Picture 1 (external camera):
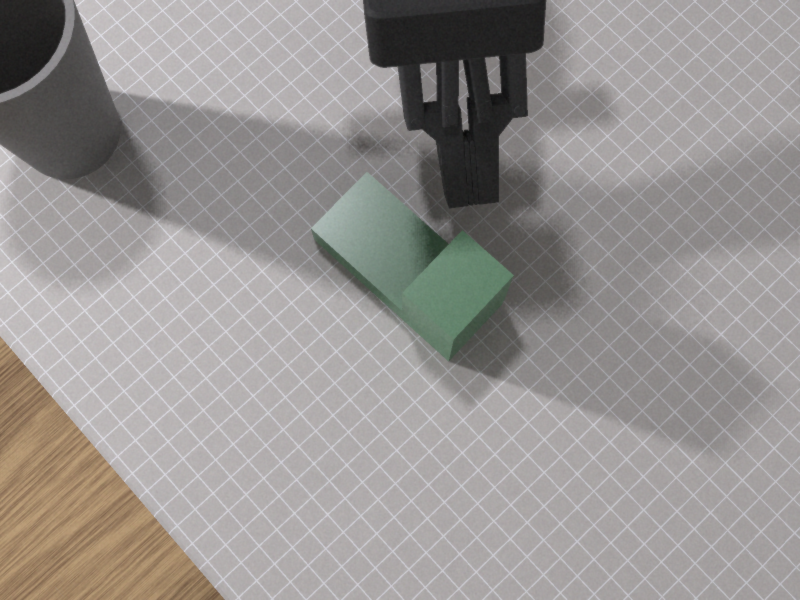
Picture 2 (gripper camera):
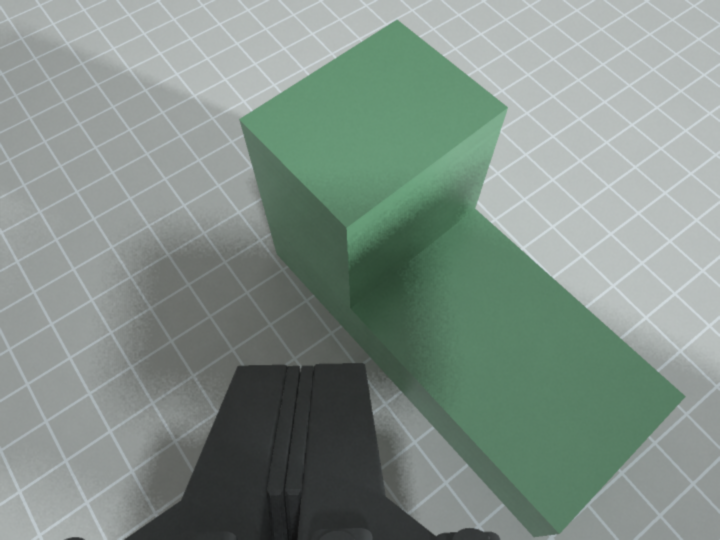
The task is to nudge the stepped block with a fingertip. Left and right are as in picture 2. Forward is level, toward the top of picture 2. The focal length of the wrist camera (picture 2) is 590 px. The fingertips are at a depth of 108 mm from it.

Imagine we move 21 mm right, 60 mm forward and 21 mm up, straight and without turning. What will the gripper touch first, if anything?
The stepped block
